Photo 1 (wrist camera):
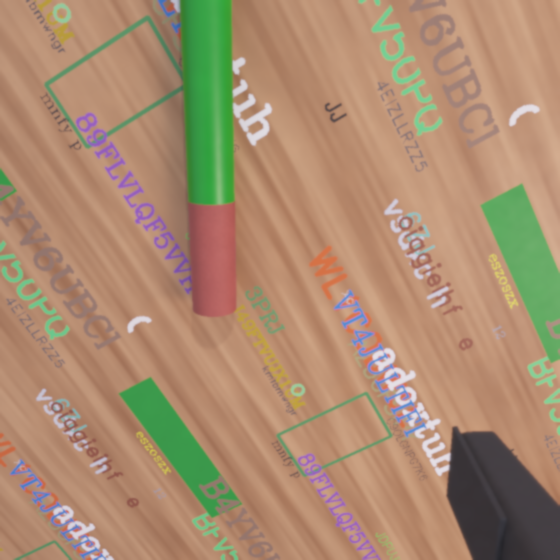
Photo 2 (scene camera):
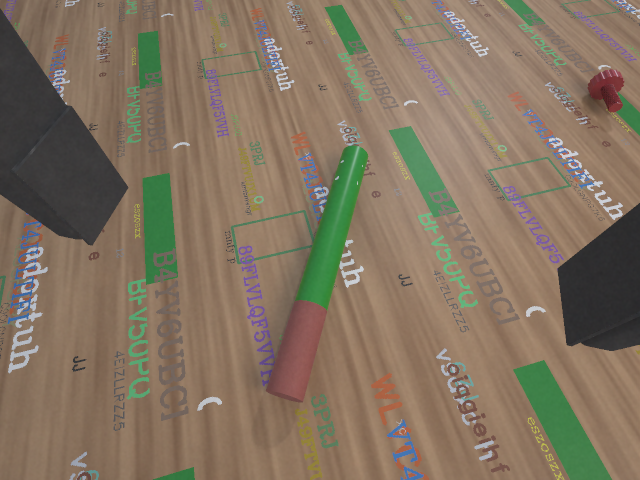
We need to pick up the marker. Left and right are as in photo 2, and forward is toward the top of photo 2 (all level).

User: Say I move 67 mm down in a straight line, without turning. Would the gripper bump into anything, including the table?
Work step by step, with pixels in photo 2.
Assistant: Path of the gripper's tip: (321, 257) to (319, 350)
Height above the table: 113 mm to 46 mm
Nothing is in the way.
Answer: No
